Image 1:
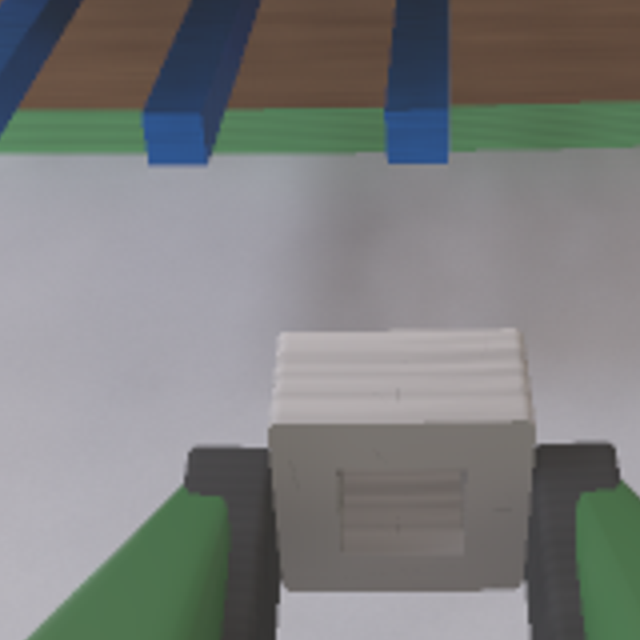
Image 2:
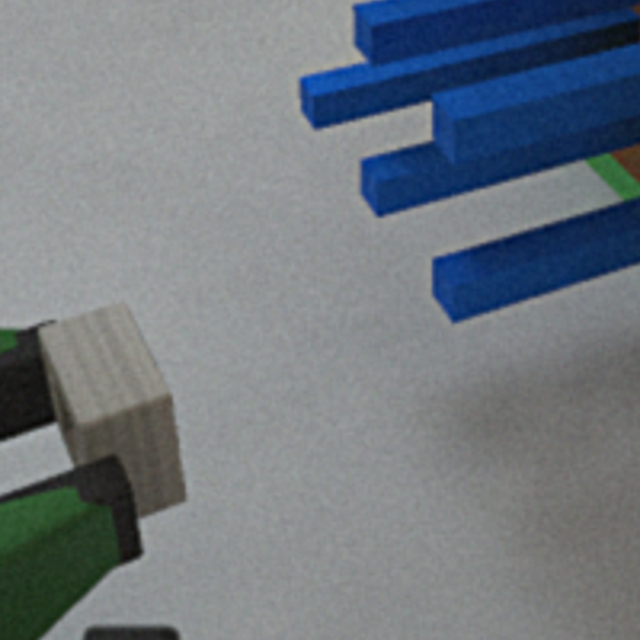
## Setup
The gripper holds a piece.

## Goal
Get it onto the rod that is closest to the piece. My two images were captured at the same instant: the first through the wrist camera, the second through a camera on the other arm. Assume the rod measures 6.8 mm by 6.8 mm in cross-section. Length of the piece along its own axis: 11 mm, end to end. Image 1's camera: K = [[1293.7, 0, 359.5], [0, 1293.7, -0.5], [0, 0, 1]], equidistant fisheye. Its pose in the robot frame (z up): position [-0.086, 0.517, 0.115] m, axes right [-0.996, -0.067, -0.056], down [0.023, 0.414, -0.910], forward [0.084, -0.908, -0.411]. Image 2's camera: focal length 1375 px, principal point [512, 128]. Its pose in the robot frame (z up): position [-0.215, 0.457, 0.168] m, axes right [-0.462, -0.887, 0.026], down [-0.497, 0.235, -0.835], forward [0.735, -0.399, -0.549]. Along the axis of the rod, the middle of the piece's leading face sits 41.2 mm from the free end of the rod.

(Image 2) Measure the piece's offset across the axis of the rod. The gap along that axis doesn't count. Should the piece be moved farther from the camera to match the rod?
No

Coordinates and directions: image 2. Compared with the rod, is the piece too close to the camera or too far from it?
Too far

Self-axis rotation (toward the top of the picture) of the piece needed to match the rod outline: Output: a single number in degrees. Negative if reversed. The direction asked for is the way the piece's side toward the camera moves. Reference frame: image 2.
2

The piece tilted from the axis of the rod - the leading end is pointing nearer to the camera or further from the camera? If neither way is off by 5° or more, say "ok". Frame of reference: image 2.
ok

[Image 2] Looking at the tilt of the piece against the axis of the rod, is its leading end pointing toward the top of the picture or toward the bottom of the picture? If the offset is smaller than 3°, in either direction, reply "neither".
neither
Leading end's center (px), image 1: [401, 418]
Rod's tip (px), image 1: [417, 138]
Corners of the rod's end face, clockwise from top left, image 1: [384, 111], [447, 110], [448, 163], [387, 164]
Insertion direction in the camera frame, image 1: [0.07, -0.41, 0.91]
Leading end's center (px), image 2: [155, 400]
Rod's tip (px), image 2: [442, 291]
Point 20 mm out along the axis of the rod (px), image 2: [308, 332]
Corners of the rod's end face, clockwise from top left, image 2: [432, 258], [453, 286], [453, 324], [432, 295]
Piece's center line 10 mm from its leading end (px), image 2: [78, 427]
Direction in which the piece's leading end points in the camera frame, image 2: [0.86, -0.26, 0.43]
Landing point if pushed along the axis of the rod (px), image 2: [442, 309]
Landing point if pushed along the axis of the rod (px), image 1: [416, 164]
